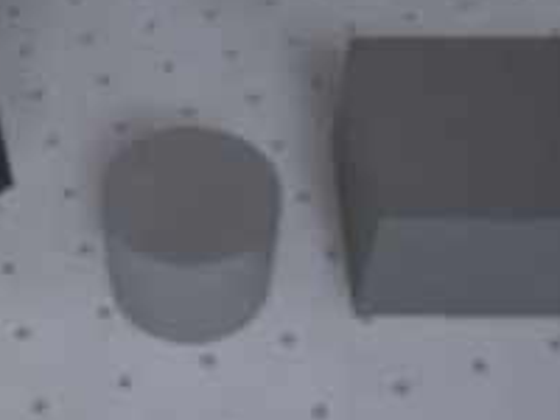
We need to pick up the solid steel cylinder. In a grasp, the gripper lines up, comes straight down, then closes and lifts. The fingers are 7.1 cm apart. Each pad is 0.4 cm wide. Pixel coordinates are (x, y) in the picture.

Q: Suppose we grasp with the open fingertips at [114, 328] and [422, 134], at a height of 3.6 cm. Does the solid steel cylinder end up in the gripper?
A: No.
